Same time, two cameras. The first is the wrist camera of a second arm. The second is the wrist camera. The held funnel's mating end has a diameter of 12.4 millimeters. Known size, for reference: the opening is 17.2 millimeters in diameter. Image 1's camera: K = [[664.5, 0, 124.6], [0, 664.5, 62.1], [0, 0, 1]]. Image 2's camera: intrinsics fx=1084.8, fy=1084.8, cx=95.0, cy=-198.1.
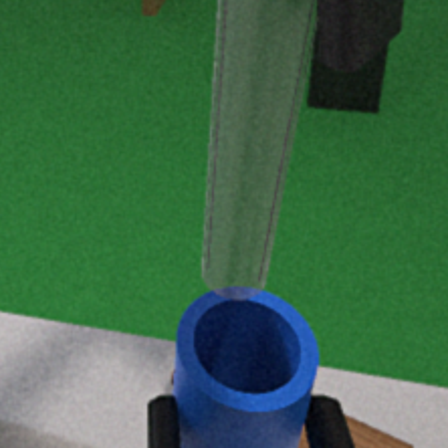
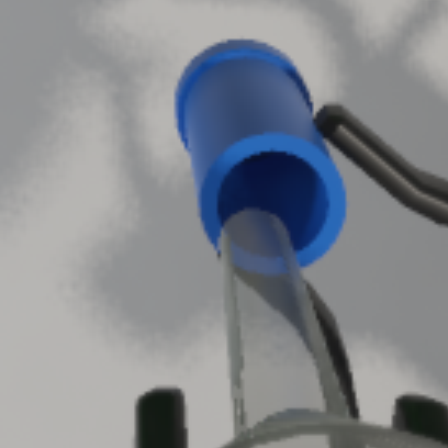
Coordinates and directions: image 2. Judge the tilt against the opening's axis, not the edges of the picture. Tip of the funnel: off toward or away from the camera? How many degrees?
Away, 3.5°
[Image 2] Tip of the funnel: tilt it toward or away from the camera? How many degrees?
Toward, 3.5°
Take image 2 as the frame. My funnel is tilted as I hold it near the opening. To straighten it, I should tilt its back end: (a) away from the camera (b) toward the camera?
a
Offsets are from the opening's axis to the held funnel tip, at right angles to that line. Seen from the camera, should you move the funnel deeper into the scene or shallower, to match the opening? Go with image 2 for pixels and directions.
Deeper
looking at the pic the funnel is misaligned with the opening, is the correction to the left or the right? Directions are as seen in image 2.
to the right
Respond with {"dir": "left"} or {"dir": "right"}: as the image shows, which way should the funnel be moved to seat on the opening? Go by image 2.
{"dir": "right"}
